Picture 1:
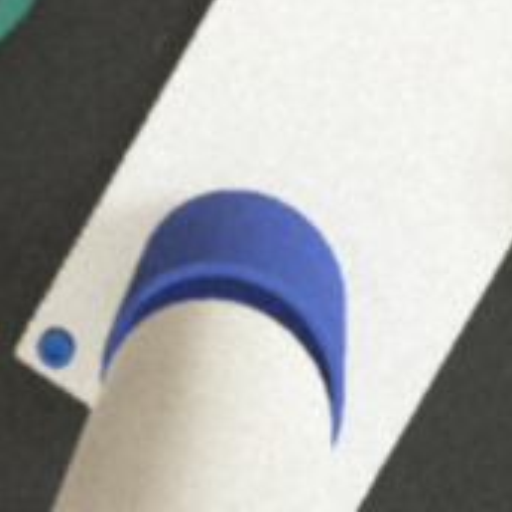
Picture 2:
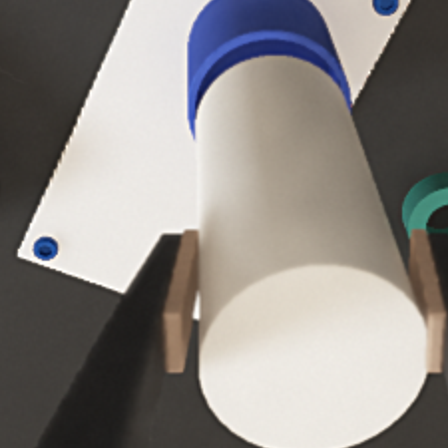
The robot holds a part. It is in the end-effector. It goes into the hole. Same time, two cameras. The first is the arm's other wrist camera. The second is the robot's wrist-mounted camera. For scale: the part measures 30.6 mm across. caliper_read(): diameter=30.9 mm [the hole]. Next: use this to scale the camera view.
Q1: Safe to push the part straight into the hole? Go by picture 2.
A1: Yes. It's lined up and straight, so slide it straight in.
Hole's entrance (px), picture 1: (220, 388)
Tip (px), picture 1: (214, 417)
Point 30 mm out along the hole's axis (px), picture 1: (198, 497)
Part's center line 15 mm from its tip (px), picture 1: (203, 472)
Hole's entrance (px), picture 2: (270, 109)
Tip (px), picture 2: (273, 127)
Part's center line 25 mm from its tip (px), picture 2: (284, 186)
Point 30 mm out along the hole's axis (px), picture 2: (282, 176)
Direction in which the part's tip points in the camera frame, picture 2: [-0.11, -0.43, 0.89]
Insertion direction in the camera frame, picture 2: [-0.11, -0.43, 0.90]
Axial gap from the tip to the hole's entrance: 9 mm
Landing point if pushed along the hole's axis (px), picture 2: (270, 109)
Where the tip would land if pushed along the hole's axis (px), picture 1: (220, 388)
